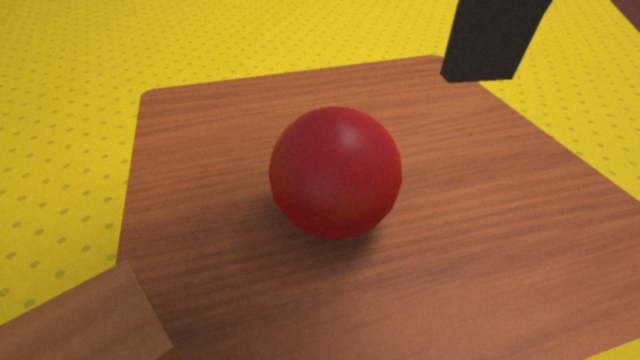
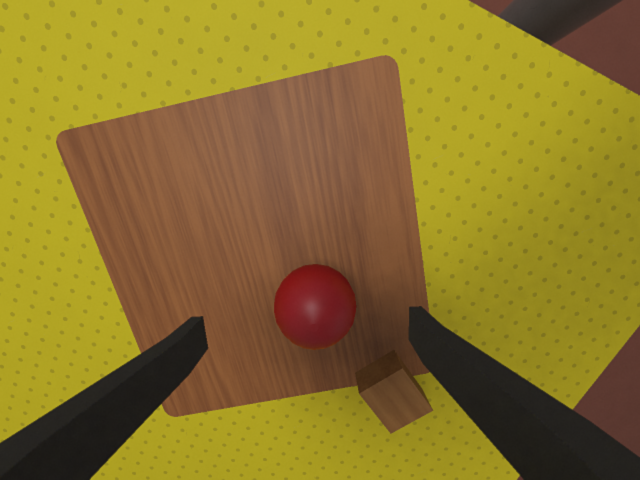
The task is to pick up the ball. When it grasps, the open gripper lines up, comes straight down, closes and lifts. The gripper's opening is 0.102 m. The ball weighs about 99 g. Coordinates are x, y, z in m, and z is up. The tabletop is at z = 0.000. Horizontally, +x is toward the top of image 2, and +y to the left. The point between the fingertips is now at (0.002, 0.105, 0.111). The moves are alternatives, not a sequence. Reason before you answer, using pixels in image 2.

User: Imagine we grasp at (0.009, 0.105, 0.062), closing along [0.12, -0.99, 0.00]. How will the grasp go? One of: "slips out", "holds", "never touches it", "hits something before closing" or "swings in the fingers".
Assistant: Open fingertips: (238, 288) and (383, 272)
Their height above the table: 0.062 m
Way in: clear.
Between the pads: nothing. They close 0.004 m short of it.
Answer: never touches it

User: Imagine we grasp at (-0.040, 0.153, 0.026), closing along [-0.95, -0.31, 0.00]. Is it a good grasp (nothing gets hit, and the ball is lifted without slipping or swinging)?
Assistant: Open fingertips: (236, 264) and (278, 364)
Their height above the table: 0.026 m
Way in: clear.
Between the pads: nothing. They close 0.010 m to the side of it.
Answer: No.

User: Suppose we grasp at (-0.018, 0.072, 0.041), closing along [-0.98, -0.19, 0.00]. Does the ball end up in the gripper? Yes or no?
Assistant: Open fingertips: (341, 241) and (362, 356)
Their height above the table: 0.041 m
Way in: clear.
The fingers overlap it by 0.019 m from their tips.
They meet a corner or a slope.
That's too steep for friction to hold.
Answer: No

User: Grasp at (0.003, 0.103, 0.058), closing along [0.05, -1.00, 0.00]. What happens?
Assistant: Open fingertips: (243, 288) and (385, 281)
Their height above the table: 0.058 m
Way in: clear.
The fingers overlap it by 0.004 m from their tips.
They meet a corner or a slope.
That's too steep for friction to hold.
Answer: It slips out of the fingers as they lift.

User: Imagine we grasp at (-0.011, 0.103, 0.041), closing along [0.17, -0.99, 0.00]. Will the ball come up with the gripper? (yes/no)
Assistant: Open fingertips: (252, 303) and (378, 283)
Their height above the table: 0.041 m
Way in: clear.
The fingers overlap it by 0.026 m from their tips.
Width at the pads: 0.065 m
Once gripped, the pads press on it about 15° from head-on.
Weight: about 99 g
Center of mass: (315, 304), 0.013 m horizontally from the middle of where it's gripped
The pads can hold that.
Answer: yes
